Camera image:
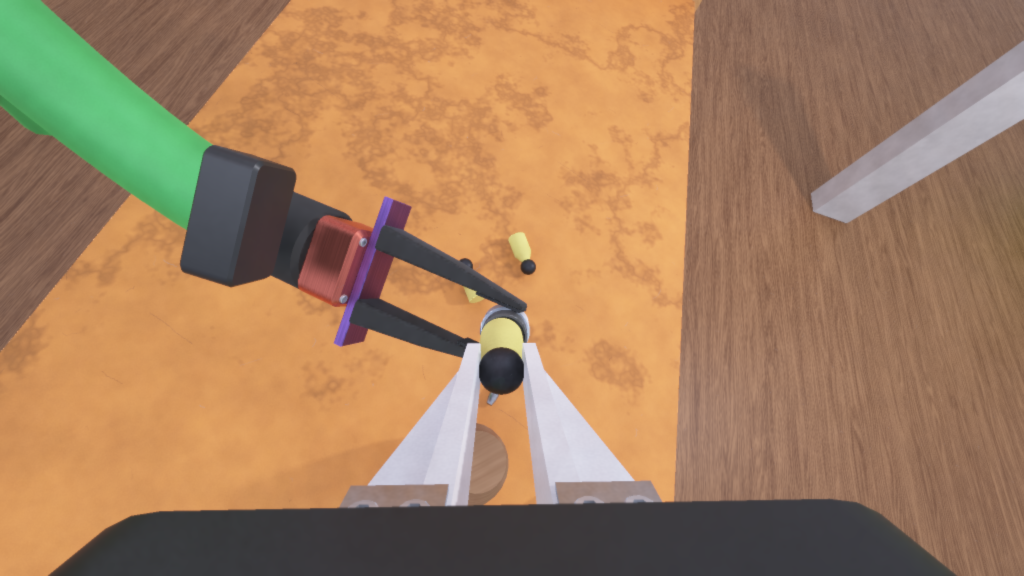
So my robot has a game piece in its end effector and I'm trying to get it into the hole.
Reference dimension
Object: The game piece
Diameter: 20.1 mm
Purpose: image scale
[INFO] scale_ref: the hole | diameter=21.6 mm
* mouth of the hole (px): (503, 337)
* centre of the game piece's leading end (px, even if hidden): (501, 337)
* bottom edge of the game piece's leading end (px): (501, 356)
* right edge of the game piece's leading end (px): (521, 337)
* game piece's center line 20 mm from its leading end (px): (501, 352)
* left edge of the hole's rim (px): (482, 337)
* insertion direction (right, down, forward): [0.01, -0.10, 0.99]
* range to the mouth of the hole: 21.5 cm
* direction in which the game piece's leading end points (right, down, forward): [-0.03, -0.19, 0.98]
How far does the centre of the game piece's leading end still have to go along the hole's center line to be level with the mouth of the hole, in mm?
Hard to tell from nearly end-on: about 2 to 25 mm. A look from the side would help.
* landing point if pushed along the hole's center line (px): (502, 331)
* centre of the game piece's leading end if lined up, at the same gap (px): (503, 343)
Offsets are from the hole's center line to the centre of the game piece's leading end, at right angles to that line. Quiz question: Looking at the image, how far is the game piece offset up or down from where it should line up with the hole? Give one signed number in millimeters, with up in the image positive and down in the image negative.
+3 mm
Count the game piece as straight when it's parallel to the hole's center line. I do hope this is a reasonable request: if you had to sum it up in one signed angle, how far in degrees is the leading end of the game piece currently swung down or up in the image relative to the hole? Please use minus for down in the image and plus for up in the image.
+5°
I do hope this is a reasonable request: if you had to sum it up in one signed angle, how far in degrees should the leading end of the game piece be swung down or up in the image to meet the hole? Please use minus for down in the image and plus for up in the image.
-5°
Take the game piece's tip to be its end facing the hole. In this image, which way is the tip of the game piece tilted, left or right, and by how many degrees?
Left, 2 degrees
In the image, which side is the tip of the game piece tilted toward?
Left
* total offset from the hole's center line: 3 mm
